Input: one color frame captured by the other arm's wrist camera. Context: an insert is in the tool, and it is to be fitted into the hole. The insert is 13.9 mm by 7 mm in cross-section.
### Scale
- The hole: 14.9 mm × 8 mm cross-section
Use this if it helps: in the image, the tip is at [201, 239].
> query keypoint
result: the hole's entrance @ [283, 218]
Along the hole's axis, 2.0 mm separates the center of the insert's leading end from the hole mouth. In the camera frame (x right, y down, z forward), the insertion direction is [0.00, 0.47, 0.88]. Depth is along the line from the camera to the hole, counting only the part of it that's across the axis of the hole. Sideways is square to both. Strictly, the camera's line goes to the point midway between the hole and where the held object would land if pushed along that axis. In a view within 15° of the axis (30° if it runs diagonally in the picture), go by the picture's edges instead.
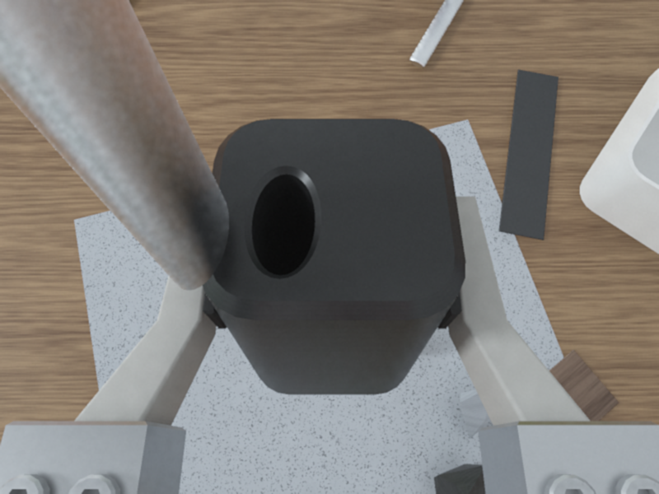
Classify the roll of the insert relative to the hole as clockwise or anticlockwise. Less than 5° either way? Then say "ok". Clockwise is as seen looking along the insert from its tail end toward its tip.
ok
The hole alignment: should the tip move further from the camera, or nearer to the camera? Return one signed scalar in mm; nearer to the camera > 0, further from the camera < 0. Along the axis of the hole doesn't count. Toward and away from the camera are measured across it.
-0.4
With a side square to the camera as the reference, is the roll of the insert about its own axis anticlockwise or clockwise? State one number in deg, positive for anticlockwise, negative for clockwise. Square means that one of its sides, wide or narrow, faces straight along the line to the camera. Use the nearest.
-35.4
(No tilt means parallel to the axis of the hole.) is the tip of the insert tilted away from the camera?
no
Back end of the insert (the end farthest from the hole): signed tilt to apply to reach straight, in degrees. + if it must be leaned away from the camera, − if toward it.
-2.3°
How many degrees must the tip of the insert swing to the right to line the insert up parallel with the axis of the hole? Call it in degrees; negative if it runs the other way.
-3.5
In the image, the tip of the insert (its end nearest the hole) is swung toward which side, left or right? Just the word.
right
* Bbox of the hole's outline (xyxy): [250, 171, 314, 271]
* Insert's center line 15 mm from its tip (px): [147, 156]
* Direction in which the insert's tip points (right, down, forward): [0.07, 0.48, 0.87]
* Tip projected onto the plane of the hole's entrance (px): [205, 246]
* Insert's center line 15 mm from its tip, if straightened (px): [159, 158]
